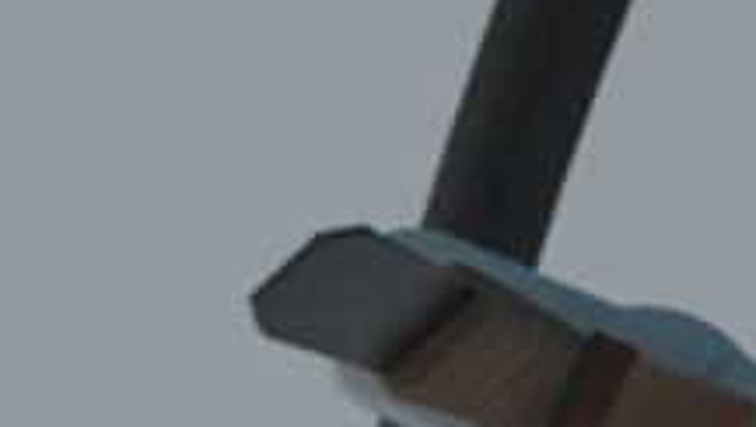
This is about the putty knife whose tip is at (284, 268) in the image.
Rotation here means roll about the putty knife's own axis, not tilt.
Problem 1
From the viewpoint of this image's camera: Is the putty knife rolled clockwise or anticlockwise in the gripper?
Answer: clockwise

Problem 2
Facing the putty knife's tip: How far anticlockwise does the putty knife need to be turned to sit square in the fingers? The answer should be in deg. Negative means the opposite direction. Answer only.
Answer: 24.7

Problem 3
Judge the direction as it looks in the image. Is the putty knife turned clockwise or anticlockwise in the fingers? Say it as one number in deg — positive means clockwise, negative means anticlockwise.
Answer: 24.7

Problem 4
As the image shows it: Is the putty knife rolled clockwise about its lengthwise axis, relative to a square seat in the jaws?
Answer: yes
